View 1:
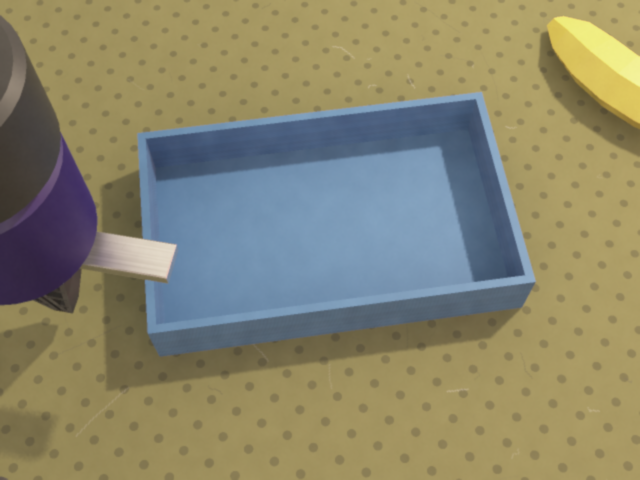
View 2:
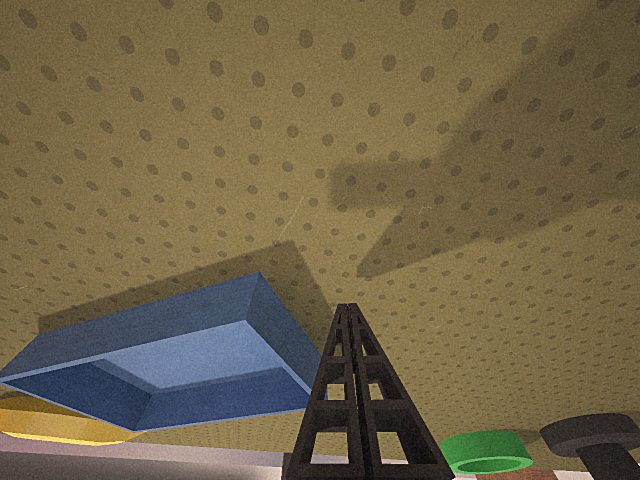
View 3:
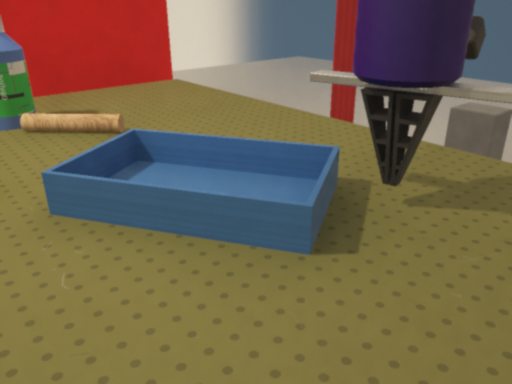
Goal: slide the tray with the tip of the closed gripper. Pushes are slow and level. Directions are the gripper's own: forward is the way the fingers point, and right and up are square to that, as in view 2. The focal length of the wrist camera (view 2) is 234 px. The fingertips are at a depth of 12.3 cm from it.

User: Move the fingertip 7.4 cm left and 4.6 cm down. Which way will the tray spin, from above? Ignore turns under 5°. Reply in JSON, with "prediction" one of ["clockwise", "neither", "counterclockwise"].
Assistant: {"prediction": "neither"}

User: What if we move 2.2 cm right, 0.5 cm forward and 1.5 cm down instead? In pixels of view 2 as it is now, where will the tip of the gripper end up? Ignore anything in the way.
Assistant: (383, 317)

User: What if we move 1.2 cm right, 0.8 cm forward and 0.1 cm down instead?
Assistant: (368, 298)

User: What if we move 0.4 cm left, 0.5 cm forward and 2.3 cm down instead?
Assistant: (338, 325)

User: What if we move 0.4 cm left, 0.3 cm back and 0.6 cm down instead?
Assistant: (340, 320)
